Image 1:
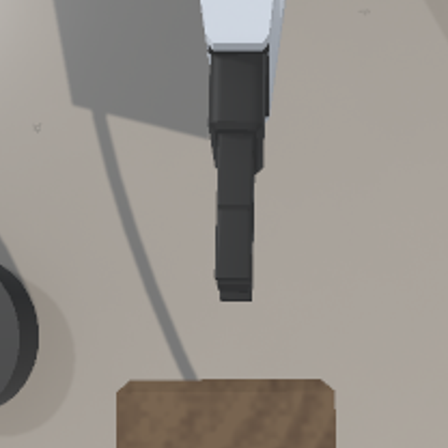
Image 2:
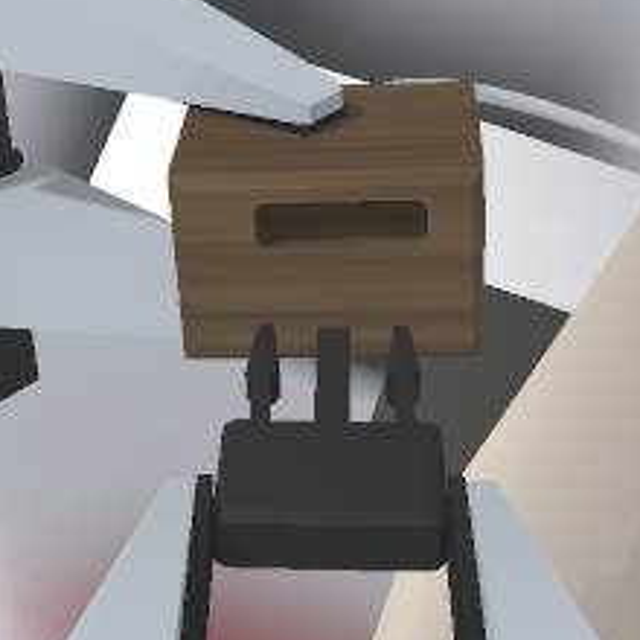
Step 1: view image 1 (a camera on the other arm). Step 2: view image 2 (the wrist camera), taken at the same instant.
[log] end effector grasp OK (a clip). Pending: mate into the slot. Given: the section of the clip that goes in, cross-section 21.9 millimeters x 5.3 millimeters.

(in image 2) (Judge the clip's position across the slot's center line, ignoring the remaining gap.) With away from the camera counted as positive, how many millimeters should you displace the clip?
-9.5 mm
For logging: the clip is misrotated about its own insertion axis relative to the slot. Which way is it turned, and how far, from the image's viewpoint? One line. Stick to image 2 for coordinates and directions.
clockwise 3.3 degrees
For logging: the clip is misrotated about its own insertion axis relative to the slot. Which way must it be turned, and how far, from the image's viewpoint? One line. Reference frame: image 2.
counterclockwise 3.3 degrees
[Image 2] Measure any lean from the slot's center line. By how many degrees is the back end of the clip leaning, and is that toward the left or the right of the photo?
2.0°, toward the right.
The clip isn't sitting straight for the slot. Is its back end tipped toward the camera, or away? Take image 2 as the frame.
Away
